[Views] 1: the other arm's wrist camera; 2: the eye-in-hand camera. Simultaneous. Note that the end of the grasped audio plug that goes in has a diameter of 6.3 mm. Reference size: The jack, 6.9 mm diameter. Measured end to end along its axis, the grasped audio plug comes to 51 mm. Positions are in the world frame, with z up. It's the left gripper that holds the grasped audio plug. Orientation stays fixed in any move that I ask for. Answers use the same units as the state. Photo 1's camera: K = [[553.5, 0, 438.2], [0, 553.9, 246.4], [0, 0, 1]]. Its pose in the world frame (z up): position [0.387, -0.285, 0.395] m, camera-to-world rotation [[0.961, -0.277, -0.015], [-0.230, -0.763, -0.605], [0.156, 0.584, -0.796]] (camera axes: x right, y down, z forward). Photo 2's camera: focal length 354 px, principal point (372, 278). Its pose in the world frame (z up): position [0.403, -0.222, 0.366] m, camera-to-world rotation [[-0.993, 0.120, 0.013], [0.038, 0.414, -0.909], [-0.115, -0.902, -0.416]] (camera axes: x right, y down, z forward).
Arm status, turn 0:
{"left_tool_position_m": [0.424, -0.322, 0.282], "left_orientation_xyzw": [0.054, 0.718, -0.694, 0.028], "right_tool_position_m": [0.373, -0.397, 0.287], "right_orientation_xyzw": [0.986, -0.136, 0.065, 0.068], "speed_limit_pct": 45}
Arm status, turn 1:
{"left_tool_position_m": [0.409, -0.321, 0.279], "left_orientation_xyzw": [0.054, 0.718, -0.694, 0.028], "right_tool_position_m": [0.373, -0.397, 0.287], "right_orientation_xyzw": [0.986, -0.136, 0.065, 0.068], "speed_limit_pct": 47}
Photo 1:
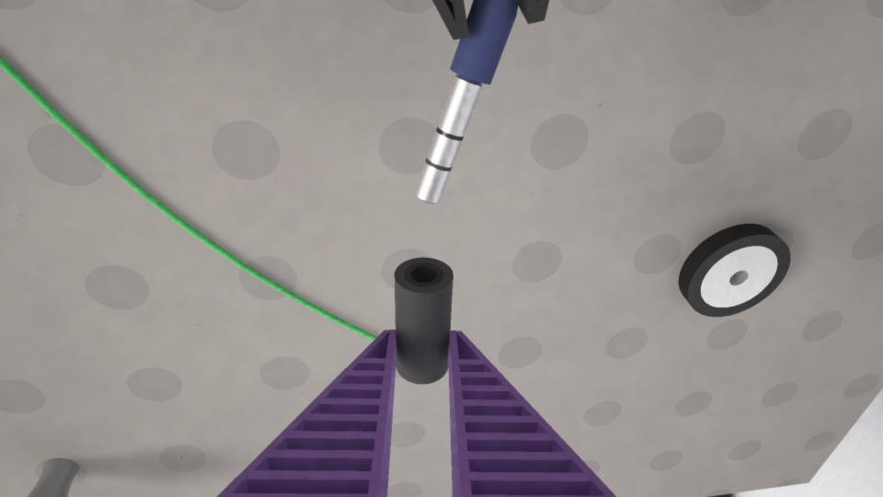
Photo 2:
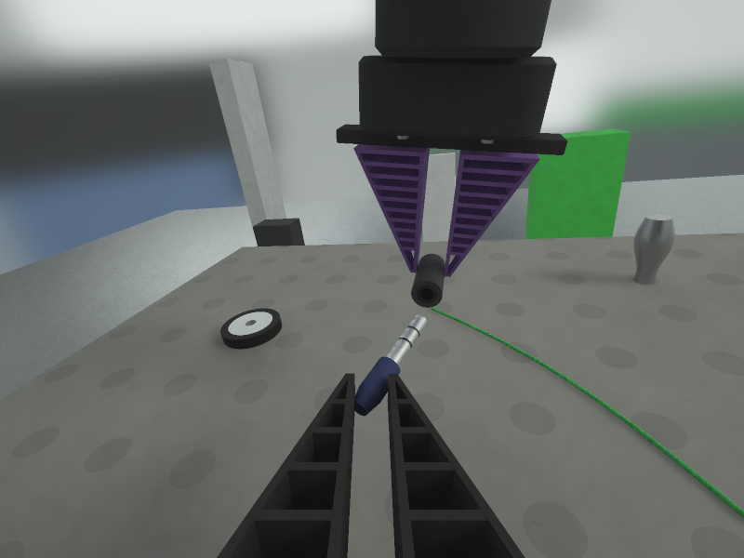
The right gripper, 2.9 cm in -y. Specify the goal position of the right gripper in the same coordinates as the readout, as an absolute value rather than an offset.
[0.373, -0.426, 0.287]
